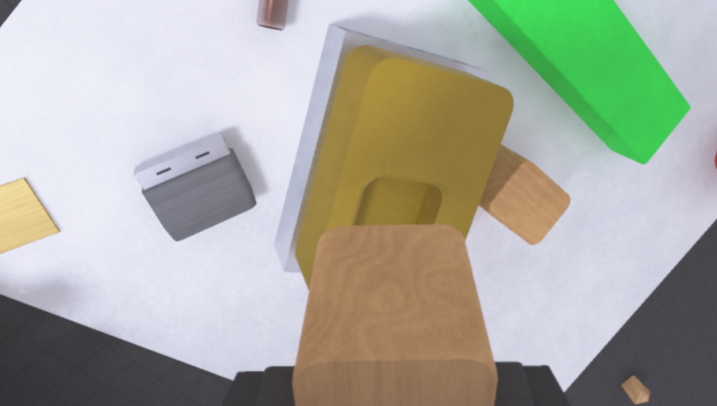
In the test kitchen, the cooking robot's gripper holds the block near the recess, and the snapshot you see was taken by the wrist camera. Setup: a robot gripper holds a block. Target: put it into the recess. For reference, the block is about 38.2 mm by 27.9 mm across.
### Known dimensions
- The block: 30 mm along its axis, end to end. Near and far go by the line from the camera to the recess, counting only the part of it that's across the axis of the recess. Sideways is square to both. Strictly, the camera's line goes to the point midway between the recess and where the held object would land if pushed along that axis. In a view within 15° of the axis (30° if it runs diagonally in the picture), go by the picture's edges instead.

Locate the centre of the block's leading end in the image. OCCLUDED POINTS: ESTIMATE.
(392, 301)

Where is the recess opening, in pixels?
(394, 237)

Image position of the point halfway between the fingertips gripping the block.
(394, 390)

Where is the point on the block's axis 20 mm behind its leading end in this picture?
(394, 387)

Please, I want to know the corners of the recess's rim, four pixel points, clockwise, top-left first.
(370, 177), (449, 188), (415, 289), (338, 286)

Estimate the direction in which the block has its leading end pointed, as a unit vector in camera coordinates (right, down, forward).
[-0.02, -0.47, 0.88]

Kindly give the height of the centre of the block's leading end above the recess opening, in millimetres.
61.1 mm

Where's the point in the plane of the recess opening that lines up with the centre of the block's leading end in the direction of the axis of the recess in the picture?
(318, 183)

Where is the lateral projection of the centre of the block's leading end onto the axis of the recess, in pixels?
(490, 360)

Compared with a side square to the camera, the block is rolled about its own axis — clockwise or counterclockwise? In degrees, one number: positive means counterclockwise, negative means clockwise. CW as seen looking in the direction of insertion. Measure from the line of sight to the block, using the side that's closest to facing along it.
-1

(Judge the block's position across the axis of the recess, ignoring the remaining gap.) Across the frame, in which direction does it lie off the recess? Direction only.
left

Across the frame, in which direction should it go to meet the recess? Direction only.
right

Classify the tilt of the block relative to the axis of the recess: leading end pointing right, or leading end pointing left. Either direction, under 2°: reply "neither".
Right

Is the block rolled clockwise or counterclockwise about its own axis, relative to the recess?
Counterclockwise

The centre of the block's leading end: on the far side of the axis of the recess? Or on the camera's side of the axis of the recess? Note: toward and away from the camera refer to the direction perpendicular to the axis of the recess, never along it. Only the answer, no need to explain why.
Camera's side

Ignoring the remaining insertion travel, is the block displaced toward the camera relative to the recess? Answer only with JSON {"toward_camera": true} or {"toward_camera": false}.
{"toward_camera": true}

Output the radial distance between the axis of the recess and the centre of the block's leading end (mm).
35.5 mm
